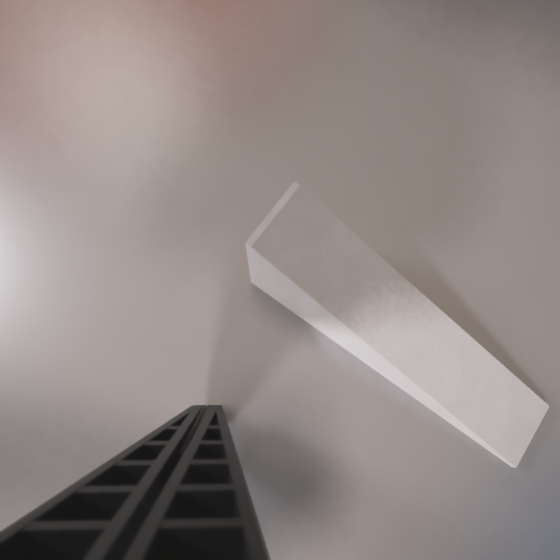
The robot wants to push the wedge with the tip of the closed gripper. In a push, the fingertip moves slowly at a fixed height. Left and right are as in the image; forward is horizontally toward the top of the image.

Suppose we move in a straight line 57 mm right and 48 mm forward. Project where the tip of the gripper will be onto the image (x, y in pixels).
(384, 276)

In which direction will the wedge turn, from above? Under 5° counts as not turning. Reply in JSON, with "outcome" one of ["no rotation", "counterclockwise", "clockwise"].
{"outcome": "clockwise"}
